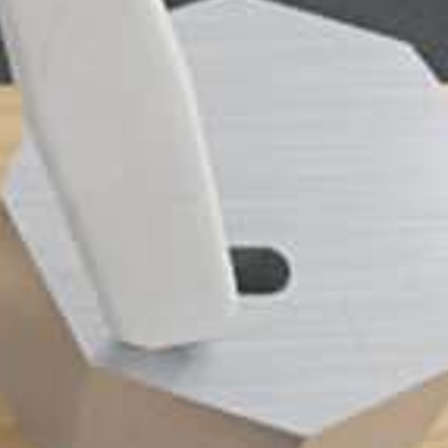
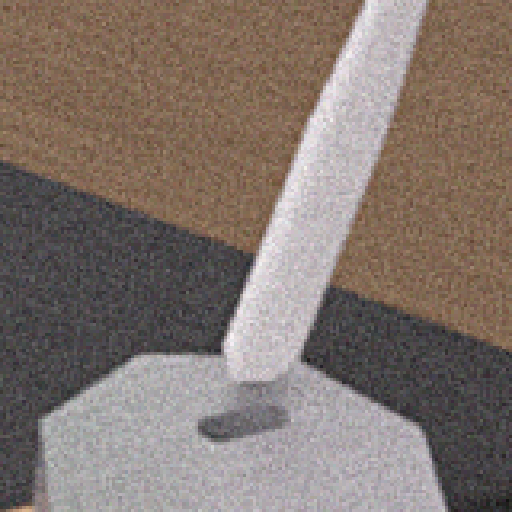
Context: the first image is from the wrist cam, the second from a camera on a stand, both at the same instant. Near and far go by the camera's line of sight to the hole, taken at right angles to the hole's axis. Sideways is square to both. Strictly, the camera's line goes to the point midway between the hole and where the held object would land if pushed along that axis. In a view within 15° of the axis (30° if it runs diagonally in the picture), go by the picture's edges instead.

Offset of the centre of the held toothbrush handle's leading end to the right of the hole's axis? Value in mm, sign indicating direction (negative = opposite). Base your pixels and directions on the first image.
-2.5

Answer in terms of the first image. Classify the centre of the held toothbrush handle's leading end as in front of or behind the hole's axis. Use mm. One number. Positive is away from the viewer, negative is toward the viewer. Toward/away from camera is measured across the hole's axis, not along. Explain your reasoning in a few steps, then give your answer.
The first image: lower end at (177, 332), hole at (223, 271)
The second image: lower end at (252, 375), hole at (244, 422)
Let g be the gap along the axis, d the offset away from the first image's camera, and s the offset to the right in the first image
s ≈ -2.5 mm
In the first image it looks -6.9 mm out along the axis: 0.54 g + 0.84 d + 0.01 s = -6.9
In the second image it looks 6.5 mm out along the axis: 0.79 g - 0.59 d - 0.15 s = 6.5
Solving: g = 1.1 mm, d = -8.9 mm
Answer: -8.9

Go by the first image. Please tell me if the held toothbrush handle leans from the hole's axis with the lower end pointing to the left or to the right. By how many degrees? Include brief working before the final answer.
Lower end at (177, 332)
30 mm back along its center line: (126, 162)
If it were straight, that would be at (231, 146)
The difference has a component of 95.3 px to the left
At about 12.8 px/mm, that's 95.3 / 12.8 = 7.4 mm
Its back end leans asin(7.4 / 30) = 14° that way, so its lower end points to the right
Answer: Right, 14°

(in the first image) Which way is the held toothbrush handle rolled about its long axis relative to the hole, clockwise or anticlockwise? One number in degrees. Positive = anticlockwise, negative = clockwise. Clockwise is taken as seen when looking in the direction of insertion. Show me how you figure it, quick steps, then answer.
Across its lower end, its midline runs from (139, 338) to (215, 324)
Matched to the hole, that would run from (139, 337) to (216, 326)
So it's rolled about 2° anticlockwise
Answer: 2

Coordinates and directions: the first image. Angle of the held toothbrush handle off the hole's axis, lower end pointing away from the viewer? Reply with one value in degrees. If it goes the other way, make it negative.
7

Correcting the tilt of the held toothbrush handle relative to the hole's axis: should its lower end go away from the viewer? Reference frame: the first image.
No
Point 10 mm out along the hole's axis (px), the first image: (240, 216)
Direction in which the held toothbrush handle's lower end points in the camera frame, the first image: [0.26, 0.63, 0.73]
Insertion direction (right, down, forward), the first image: [-0.01, 0.67, 0.75]
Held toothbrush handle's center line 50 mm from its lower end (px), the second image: (374, 60)
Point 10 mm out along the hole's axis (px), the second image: (252, 363)
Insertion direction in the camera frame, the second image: [-0.05, 0.88, 0.47]
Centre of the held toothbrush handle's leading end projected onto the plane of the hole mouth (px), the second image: (251, 382)
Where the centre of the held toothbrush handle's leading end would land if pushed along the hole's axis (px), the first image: (176, 337)

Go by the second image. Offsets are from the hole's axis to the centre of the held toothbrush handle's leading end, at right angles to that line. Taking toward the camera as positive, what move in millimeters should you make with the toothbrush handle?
9.2 mm

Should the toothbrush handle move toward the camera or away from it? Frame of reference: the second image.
toward
